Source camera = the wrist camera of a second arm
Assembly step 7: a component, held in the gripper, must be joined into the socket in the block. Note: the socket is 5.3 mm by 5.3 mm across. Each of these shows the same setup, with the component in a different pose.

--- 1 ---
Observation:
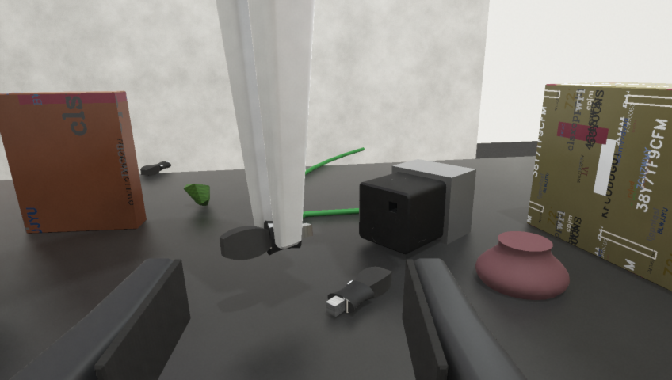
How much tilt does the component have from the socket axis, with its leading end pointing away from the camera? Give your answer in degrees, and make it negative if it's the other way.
-7.4
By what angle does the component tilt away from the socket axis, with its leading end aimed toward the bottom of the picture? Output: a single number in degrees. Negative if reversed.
6.7
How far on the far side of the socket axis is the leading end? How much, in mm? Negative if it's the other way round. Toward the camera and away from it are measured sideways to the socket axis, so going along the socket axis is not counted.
1.2
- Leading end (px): (309, 229)

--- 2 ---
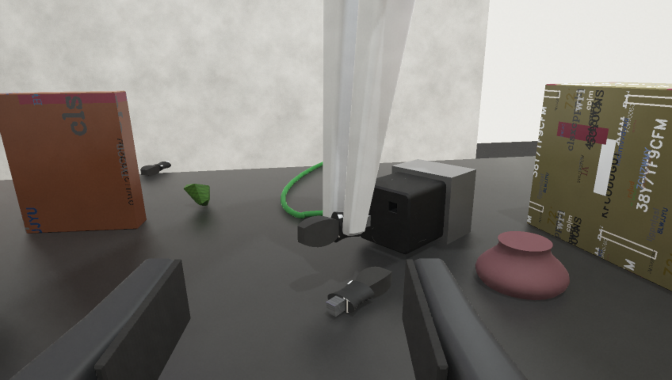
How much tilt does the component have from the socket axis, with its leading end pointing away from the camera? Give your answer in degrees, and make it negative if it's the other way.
-1.4
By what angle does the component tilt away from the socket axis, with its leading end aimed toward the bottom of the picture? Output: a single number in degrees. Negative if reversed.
5.4
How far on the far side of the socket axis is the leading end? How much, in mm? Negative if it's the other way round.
-1.3
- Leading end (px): (367, 219)

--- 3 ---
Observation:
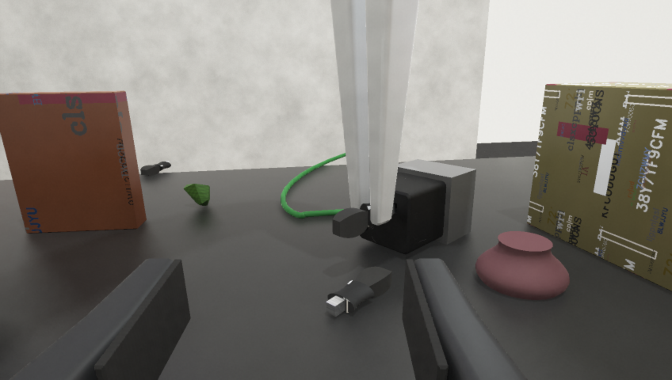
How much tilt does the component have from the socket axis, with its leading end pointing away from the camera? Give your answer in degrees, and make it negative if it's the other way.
0.0
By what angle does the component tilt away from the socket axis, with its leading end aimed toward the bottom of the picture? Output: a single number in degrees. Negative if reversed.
0.0
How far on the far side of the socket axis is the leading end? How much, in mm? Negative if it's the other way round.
0.0
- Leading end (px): (390, 208)
